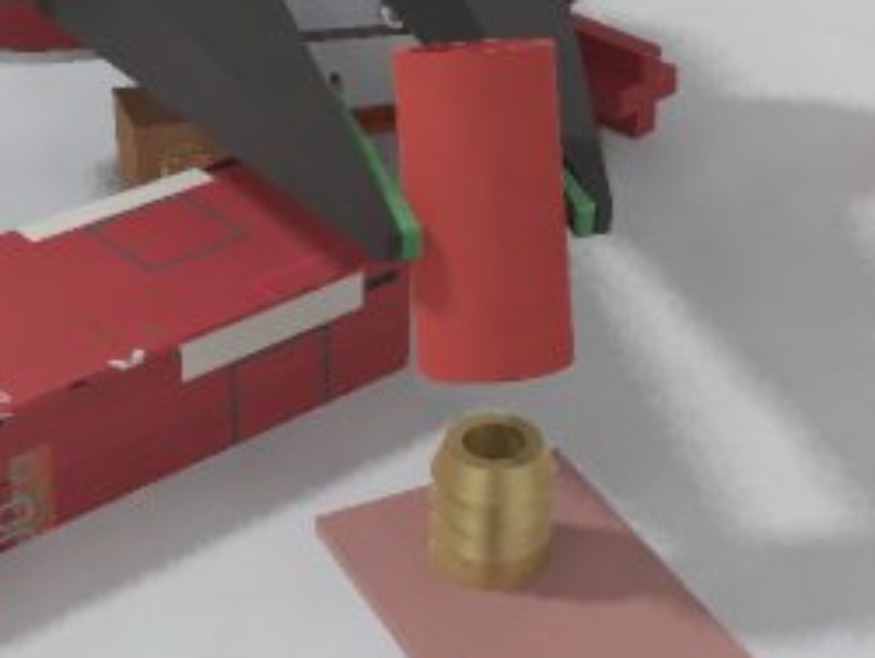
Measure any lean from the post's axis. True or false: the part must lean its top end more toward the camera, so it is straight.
True
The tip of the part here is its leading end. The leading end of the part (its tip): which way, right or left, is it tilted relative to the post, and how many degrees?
Right, 6°
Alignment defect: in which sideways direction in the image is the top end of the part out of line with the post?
Left
